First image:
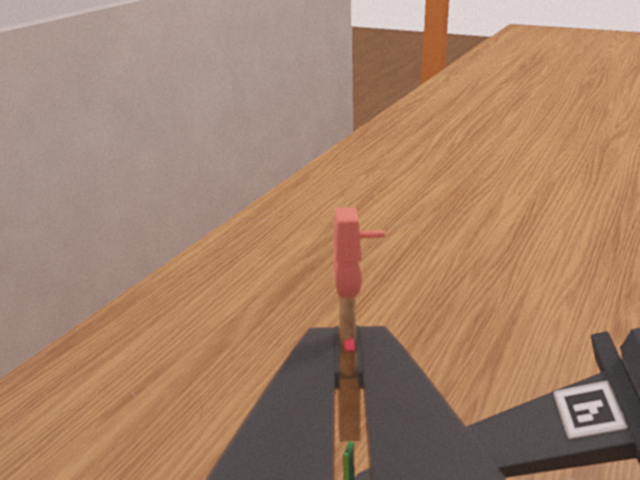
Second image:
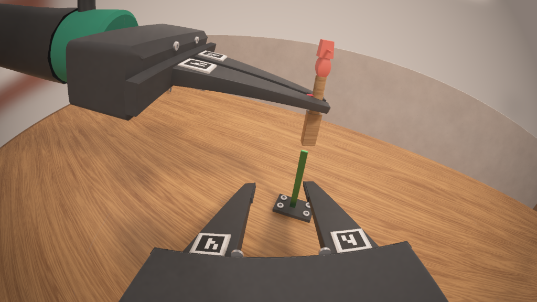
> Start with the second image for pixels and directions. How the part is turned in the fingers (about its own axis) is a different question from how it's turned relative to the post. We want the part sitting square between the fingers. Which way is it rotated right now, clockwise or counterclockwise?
Right now it's rotated counterclockwise, by 4.2°.
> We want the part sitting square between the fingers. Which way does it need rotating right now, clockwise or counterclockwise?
It needs rotating clockwise, by 4.2°.
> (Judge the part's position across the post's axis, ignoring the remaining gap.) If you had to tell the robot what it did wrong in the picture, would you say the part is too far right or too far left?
I'd say it's too far right.
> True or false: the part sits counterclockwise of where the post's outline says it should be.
True.
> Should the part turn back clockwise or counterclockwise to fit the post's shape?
clockwise
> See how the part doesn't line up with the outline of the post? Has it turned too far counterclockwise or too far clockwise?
counterclockwise
